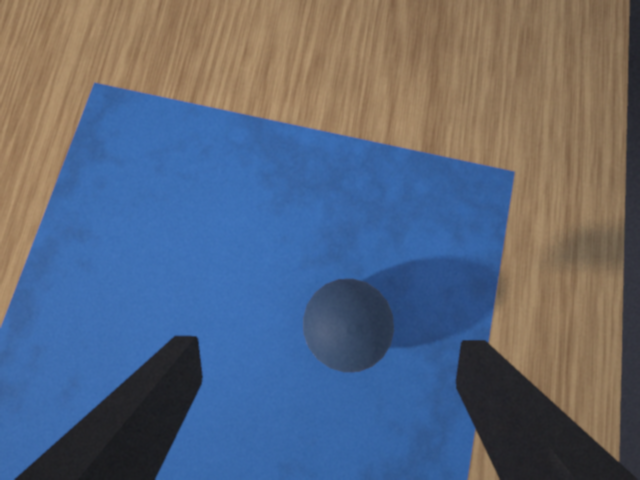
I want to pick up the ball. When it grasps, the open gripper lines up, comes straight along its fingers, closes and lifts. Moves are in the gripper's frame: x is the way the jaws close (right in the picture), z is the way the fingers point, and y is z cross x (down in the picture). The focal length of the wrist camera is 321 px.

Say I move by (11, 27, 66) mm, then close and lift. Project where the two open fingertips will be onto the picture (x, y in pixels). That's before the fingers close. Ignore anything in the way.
(273, 325) and (426, 327)

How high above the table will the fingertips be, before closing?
27 mm

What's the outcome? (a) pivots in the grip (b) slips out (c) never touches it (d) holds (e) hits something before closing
d

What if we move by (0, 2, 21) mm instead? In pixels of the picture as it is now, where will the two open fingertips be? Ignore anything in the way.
(221, 328) and (436, 331)

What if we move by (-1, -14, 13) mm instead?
(206, 300) and (444, 303)

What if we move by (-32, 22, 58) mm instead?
(187, 323) and (347, 325)

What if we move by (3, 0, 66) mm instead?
(255, 279) and (415, 281)

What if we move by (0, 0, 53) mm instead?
(242, 289) and (415, 291)

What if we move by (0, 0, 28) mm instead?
(226, 315) and (431, 318)

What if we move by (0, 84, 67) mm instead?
(258, 408) and (397, 411)
